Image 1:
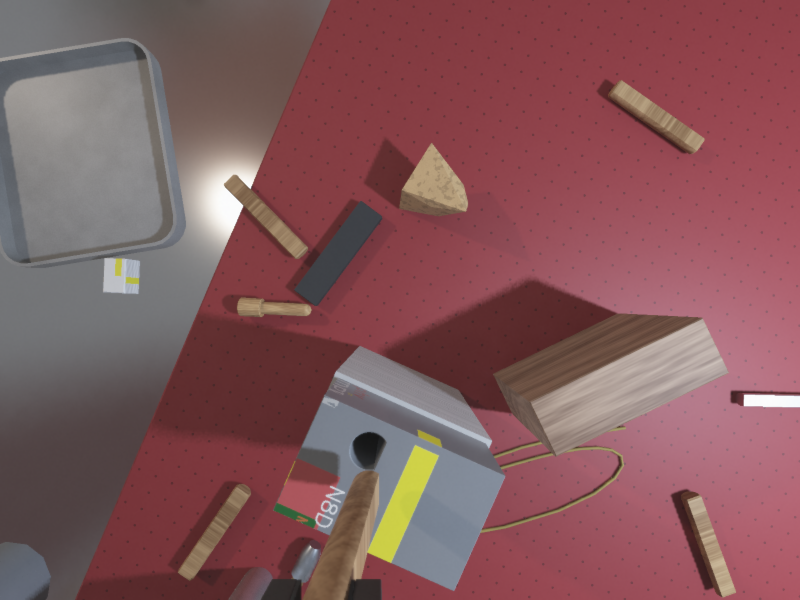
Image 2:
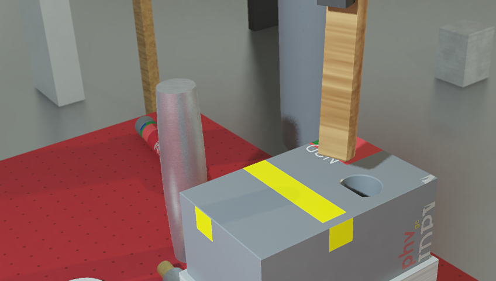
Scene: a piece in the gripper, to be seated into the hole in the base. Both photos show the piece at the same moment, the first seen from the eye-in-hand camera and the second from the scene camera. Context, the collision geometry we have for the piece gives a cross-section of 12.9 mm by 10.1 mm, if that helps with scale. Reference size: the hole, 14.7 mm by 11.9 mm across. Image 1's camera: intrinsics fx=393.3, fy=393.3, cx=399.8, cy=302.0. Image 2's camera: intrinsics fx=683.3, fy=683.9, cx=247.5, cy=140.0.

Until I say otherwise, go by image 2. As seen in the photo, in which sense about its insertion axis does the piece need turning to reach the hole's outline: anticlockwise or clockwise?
clockwise
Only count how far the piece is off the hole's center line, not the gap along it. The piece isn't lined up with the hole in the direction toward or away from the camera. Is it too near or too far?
Too far
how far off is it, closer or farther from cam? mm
farther, 2.7 mm
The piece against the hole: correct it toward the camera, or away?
toward the camera
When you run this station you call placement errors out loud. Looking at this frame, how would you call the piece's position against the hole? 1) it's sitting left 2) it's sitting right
1
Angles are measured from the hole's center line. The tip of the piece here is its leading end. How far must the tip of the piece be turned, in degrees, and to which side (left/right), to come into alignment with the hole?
3 degrees, right
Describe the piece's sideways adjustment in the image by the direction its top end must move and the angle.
Left, 3°
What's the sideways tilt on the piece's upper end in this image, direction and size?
Right, 3°
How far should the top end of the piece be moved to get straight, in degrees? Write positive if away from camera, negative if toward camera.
-3°
